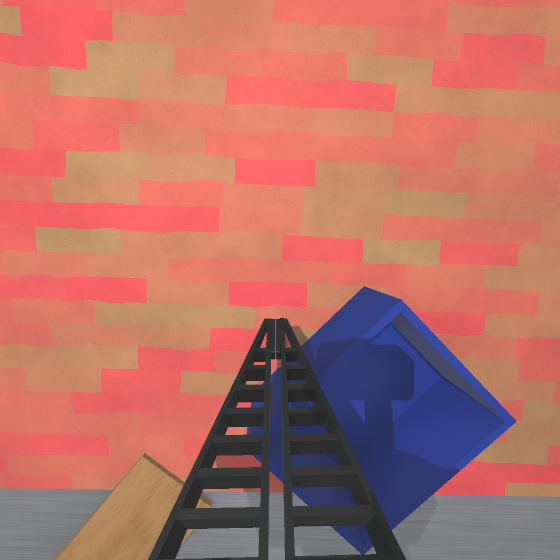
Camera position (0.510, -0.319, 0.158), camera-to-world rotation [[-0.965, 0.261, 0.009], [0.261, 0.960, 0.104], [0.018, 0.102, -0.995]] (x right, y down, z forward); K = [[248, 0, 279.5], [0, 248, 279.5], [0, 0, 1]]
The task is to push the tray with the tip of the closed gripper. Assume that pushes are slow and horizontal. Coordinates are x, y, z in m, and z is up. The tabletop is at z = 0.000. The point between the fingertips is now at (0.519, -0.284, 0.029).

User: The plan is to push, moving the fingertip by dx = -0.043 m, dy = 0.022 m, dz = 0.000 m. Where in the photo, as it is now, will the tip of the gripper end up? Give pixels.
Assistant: (363, 340)

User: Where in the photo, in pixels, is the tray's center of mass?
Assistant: (360, 399)

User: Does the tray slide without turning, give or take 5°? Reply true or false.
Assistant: false
